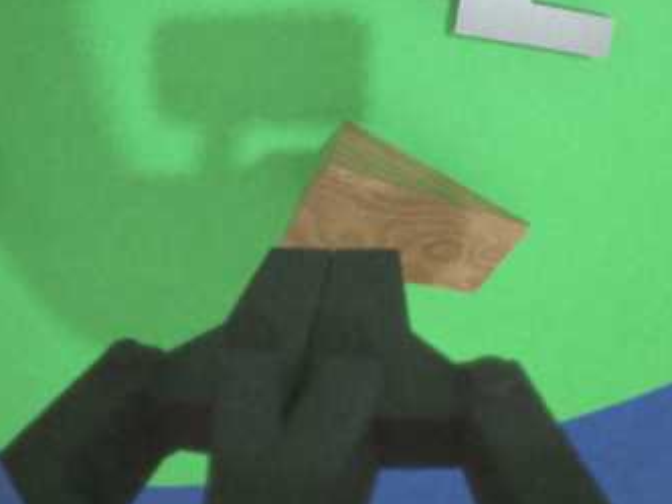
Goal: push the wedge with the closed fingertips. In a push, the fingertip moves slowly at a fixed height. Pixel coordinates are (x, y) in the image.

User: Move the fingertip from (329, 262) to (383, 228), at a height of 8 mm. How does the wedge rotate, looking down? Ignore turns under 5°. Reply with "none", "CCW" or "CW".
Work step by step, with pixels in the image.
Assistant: In the image, it goes mostly right.
The center of mass is at (386, 214). Projected to the push's height, it's at (387, 206).
The push's line passes below the center of mass.
Pushing right, below the center of mass, turns it counterclockwise.
Answer: CCW
